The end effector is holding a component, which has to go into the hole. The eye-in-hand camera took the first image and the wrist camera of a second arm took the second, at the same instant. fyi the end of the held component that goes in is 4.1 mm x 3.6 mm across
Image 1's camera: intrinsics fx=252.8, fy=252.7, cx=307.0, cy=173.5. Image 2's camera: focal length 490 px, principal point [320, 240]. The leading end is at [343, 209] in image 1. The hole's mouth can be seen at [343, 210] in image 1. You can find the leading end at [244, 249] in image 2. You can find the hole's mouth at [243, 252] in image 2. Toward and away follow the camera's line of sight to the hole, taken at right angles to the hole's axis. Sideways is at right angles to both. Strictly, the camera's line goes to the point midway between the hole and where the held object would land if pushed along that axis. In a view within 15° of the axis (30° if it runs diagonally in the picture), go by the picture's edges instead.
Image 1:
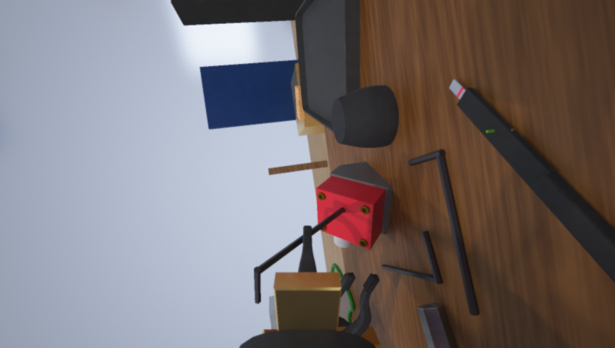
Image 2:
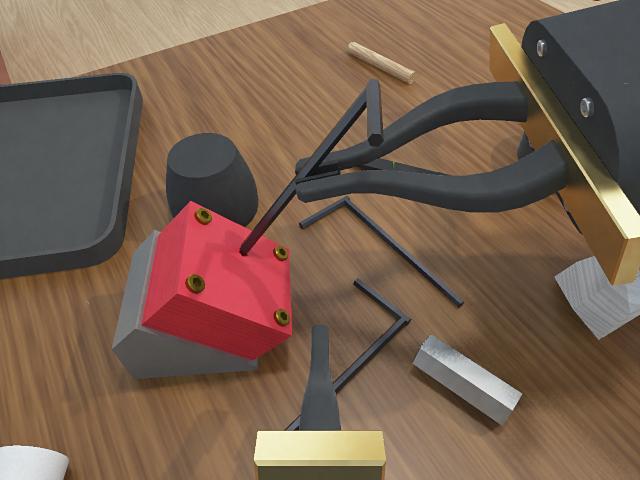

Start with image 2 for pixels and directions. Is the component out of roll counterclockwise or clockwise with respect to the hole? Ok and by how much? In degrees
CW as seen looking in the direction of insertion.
Can't tell exactly from this view: somewhere between 30° clockwise and 4° counterclockwise. A closer look or another angle would help.

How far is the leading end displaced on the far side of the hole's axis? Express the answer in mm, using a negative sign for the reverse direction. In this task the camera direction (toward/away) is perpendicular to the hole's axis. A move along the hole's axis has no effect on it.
+1

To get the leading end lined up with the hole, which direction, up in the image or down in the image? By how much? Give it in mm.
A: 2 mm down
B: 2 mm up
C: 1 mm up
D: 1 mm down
D

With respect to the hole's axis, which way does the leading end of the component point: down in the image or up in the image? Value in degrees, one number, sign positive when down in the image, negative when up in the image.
+8

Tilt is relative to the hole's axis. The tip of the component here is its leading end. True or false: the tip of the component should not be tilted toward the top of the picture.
False

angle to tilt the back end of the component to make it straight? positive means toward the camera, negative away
-3°

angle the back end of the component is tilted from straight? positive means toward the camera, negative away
+3°
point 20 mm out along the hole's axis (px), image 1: [330, 224]
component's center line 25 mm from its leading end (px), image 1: [322, 224]
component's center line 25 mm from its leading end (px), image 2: [276, 209]
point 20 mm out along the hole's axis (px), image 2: [275, 224]
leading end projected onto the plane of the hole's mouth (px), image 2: [243, 249]
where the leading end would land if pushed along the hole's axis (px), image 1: [343, 209]
